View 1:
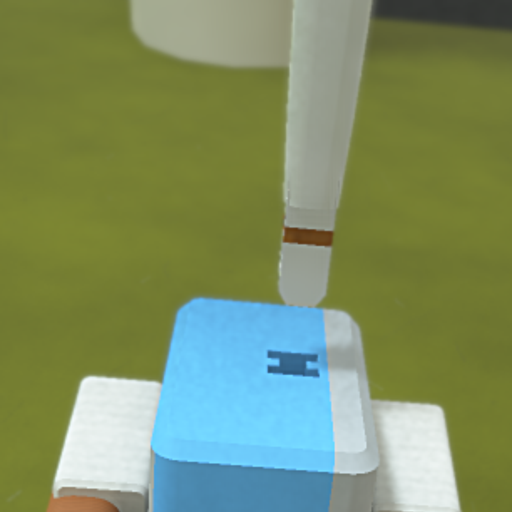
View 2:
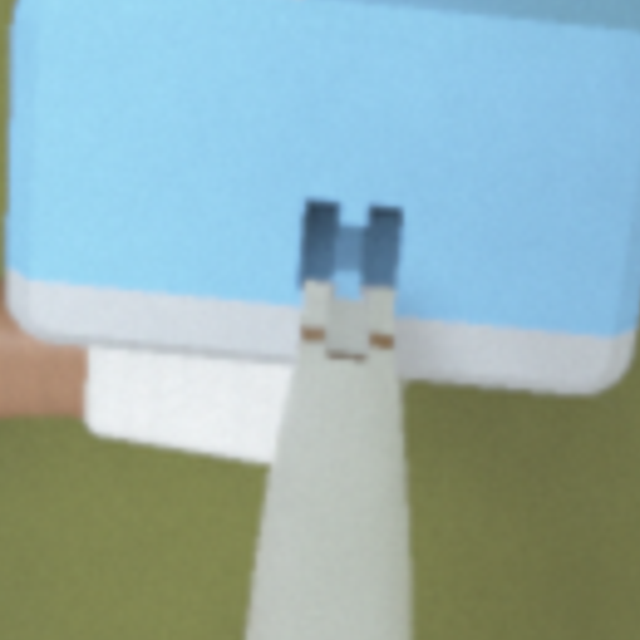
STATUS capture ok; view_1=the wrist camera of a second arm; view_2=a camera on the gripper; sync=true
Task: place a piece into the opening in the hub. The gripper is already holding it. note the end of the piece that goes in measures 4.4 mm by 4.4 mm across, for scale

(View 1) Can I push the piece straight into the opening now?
Yes. It's lined up and straight, so push it straight in.
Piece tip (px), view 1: (300, 300)
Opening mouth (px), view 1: (293, 363)
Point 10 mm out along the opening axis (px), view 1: (303, 266)
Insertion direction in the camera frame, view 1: [-0.11, 0.85, 0.51]
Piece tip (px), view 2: (346, 310)
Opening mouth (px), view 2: (350, 250)
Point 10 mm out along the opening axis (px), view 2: (344, 343)
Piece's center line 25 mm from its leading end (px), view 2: (331, 582)
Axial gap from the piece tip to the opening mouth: 7 mm
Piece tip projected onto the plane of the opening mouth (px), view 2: (350, 250)
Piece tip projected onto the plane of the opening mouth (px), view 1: (293, 363)
